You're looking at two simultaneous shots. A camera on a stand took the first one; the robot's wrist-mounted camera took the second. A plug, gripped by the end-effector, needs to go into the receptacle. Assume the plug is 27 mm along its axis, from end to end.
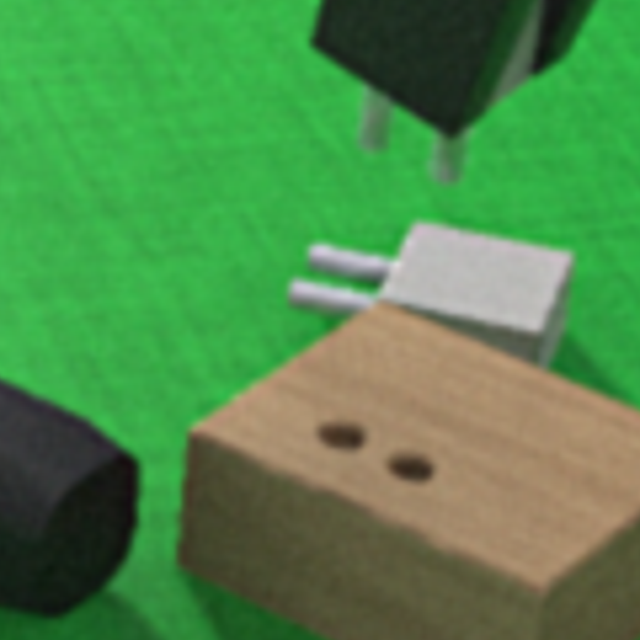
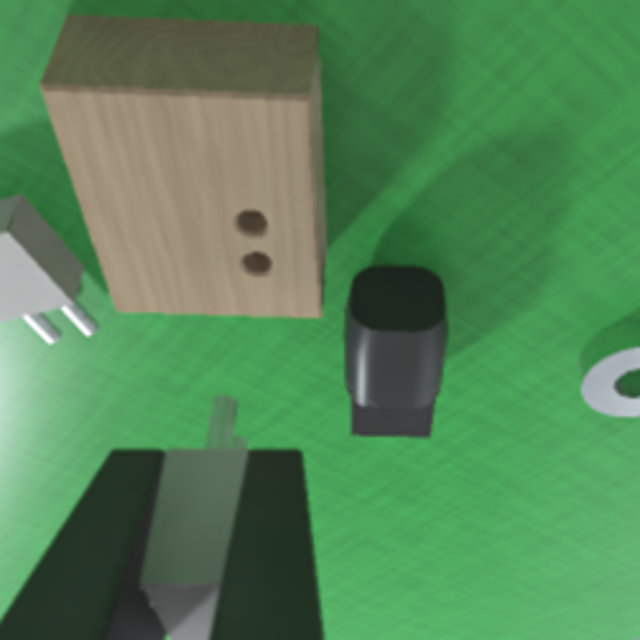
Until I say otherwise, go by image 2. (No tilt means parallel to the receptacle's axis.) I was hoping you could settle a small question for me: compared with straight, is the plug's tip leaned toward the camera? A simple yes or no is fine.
No
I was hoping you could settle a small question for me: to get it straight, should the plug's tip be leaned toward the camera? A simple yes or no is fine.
Yes
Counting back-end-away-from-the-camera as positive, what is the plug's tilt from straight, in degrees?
-3.1 degrees
